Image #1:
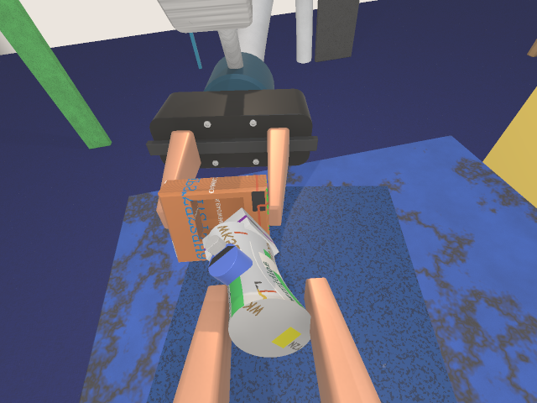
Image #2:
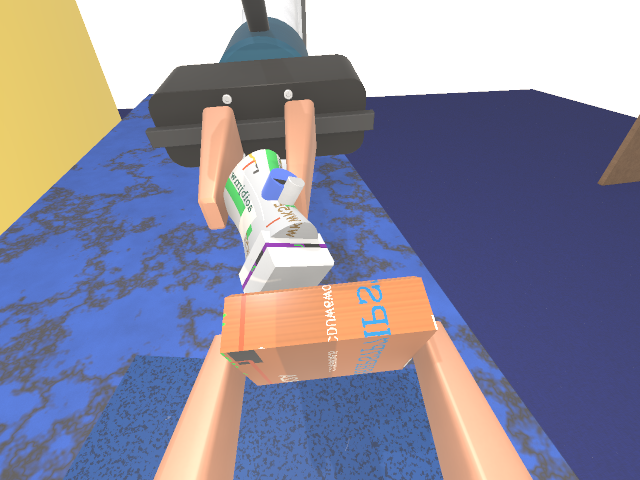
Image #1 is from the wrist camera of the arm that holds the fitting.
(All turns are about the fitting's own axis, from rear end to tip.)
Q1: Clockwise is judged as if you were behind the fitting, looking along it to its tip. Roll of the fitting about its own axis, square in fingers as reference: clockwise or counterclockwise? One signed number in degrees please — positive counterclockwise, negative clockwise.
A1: +32
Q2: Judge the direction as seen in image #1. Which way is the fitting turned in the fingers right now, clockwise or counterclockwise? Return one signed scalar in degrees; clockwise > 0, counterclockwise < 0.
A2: -32
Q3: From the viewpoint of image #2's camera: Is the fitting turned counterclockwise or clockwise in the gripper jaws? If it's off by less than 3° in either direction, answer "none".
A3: clockwise
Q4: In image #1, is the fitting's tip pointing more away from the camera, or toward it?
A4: away
